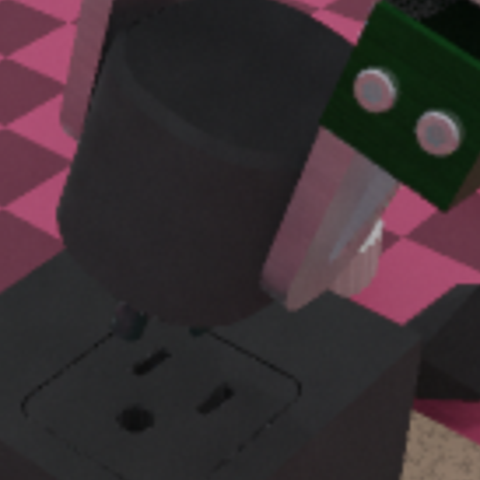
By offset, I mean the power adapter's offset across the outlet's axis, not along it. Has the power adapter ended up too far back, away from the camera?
Yes
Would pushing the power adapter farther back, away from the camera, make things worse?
Yes
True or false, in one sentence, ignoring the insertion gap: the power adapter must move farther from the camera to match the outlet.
False, it must not move farther from the camera.
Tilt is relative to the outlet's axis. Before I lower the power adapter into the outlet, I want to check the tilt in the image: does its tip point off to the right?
No
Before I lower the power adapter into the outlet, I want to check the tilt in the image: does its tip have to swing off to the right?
Yes
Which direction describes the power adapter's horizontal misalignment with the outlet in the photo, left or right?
Left
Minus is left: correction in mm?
2 mm
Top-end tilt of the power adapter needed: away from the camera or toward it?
The top end needs tilting 4.1° away from the camera.
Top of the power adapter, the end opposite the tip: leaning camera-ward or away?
Camera-ward
